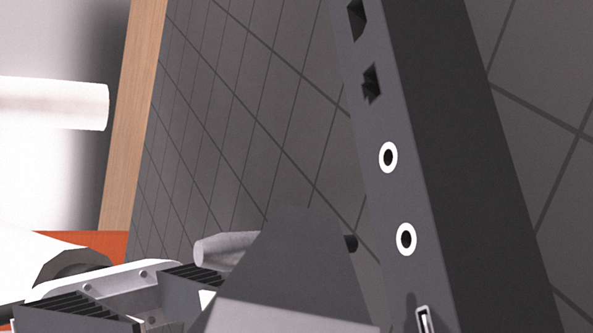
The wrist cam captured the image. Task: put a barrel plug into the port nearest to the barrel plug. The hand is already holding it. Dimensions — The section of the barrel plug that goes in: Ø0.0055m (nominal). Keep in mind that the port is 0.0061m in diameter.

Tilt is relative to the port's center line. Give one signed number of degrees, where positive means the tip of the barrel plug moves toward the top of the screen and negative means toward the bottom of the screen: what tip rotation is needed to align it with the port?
-3
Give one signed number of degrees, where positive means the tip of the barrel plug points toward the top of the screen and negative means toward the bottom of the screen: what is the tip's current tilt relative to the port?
3
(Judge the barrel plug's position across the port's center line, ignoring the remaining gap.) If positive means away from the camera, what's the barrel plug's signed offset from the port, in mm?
-1.6 mm
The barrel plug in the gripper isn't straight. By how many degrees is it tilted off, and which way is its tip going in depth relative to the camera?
4°, tip away from the camera
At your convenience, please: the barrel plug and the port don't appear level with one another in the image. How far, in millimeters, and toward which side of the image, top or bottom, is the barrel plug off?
Toward the bottom, 1.3 mm
